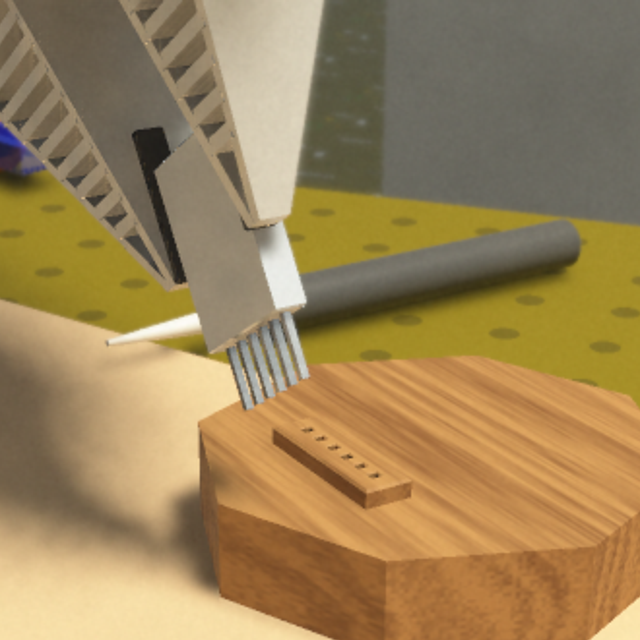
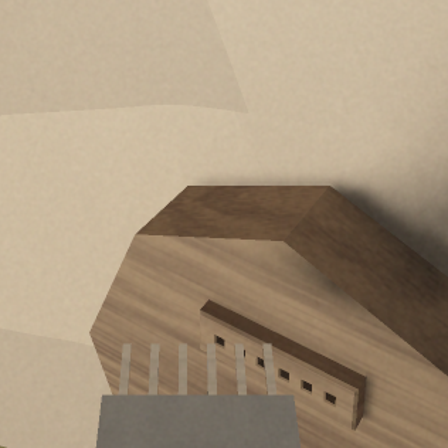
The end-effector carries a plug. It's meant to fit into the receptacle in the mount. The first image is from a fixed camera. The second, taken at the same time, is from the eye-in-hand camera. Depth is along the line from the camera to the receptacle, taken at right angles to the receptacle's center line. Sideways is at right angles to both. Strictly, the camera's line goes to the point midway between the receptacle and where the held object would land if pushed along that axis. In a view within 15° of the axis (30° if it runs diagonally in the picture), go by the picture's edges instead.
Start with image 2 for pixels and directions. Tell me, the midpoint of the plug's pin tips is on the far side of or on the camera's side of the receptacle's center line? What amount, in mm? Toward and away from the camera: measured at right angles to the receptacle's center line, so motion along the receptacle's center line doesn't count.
Camera's side, 9.7 mm

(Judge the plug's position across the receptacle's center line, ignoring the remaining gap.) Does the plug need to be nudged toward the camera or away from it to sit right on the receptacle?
Away from it

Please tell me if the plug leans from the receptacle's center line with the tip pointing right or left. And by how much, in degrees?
Left, 30 degrees

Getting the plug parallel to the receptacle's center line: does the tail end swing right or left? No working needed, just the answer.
Left
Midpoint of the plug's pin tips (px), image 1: [275, 394]
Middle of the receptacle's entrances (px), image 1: [340, 451]
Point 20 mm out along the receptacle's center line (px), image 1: [341, 316]
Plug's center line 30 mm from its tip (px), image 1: [210, 176]
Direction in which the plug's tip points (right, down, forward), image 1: [0.29, 0.96, 0.00]
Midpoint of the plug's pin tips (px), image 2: [197, 346]
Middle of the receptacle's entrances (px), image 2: [272, 369]
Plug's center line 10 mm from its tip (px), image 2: [197, 416]
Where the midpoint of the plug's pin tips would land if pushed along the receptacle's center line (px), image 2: [248, 284]
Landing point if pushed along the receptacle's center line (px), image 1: [276, 483]

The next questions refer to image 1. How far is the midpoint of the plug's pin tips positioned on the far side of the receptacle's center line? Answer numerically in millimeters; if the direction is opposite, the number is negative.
-10.2

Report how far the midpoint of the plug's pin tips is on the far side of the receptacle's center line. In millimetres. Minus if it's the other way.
-10.2
